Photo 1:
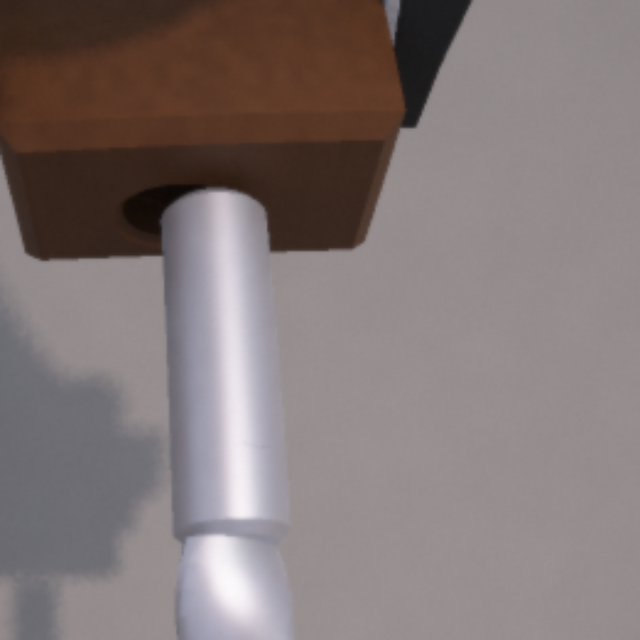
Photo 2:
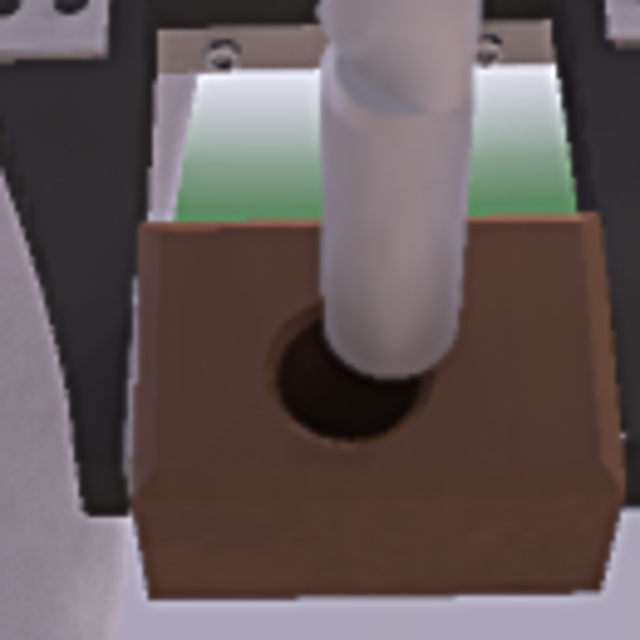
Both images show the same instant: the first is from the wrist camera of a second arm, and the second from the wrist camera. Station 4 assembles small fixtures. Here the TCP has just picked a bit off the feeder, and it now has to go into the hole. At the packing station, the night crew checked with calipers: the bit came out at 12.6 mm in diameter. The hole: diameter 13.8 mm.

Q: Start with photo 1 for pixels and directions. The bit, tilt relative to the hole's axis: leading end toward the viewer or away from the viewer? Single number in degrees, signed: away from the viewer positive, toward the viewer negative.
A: 0
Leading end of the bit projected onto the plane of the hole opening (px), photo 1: (212, 200)
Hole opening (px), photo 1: (178, 217)
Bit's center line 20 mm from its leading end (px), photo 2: (394, 207)

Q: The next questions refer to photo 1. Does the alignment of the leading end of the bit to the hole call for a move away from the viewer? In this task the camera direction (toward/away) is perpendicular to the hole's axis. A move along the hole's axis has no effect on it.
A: Yes
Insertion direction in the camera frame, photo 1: [0.01, -0.93, 0.38]
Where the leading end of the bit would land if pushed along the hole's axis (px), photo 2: (390, 333)
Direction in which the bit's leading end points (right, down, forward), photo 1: [0.01, -0.93, 0.38]
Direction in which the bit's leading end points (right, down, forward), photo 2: [0.12, 0.52, 0.85]
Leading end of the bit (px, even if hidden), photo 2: (390, 325)
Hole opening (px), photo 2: (349, 370)
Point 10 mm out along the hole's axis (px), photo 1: (182, 291)

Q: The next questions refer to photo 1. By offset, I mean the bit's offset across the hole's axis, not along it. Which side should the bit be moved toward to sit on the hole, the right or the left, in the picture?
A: left
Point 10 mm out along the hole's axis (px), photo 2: (349, 315)
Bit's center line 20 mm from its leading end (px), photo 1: (223, 366)
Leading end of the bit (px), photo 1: (213, 209)
